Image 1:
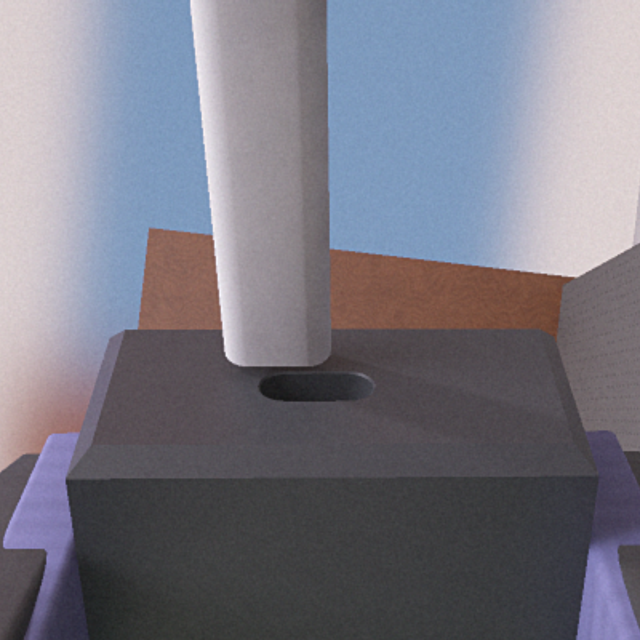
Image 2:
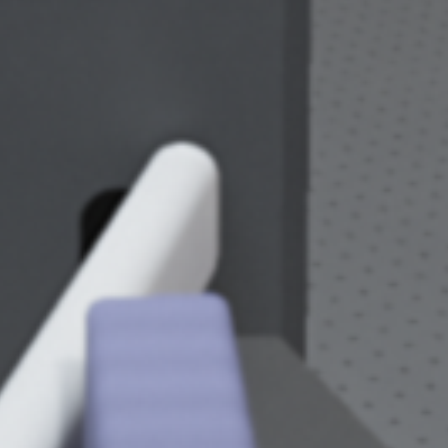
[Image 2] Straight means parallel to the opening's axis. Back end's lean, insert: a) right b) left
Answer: b

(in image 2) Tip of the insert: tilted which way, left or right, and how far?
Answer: 14.0° to the right

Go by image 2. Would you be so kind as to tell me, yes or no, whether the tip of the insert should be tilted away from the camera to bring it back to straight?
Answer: No

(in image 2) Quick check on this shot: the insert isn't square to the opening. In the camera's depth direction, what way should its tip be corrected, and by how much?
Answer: Toward the camera, 2.7°

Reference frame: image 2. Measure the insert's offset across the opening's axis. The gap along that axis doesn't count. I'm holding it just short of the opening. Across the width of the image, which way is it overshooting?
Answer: To the right.

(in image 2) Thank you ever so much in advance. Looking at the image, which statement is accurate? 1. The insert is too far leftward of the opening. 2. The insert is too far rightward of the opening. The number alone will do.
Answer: 2

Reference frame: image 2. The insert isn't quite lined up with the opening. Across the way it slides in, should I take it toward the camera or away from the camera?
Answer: away
